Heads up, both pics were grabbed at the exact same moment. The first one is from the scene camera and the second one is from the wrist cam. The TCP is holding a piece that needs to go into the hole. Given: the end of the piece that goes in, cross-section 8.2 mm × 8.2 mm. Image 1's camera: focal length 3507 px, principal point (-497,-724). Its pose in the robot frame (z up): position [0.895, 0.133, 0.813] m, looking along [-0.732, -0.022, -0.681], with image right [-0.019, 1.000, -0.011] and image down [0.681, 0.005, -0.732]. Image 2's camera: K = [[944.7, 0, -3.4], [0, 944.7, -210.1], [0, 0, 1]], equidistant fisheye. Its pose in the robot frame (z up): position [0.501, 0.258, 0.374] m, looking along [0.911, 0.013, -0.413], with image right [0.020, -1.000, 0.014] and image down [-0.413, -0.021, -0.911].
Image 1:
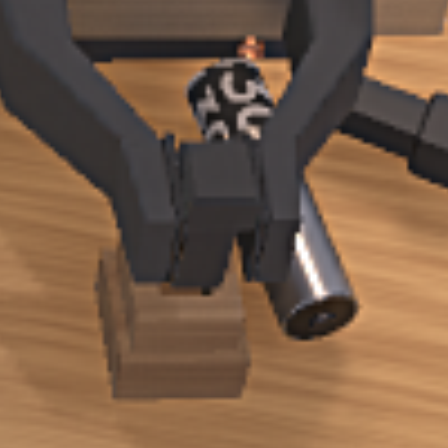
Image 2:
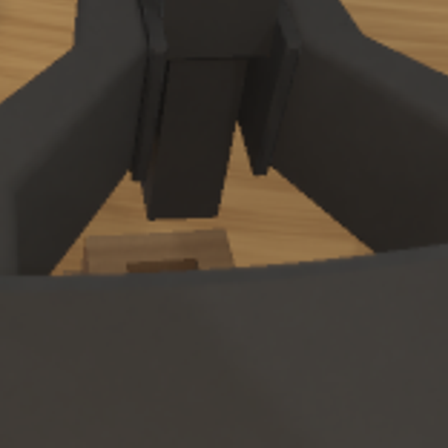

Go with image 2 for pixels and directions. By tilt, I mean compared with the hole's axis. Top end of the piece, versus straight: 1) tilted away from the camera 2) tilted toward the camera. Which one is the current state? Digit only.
1
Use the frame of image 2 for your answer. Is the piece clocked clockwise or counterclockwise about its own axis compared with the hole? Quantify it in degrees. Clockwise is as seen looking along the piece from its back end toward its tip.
clockwise, 1°
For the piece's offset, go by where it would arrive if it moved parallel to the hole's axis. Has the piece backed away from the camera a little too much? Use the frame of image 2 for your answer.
Yes
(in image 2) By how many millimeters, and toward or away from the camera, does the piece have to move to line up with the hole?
6 mm toward the camera.
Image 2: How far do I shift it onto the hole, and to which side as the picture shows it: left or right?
1 mm to the right
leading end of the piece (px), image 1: (193,265)
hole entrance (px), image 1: (182,272)
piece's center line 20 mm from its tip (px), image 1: (209,210)
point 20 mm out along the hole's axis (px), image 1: (197,208)
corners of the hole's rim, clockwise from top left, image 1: (152,250), (204,248), (213,295), (160,296)
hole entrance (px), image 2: (166,288)
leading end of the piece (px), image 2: (177,195)
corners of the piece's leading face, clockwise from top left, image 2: (138,174), (205,171), (217,217), (147,220)
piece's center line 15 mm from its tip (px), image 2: (193,96)
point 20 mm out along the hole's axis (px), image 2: (191,182)
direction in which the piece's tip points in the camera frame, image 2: [-0.02, 0.95, 0.32]
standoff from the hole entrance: 11 mm
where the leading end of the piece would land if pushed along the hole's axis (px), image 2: (164,253)
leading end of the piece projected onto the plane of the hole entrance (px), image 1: (184,302)
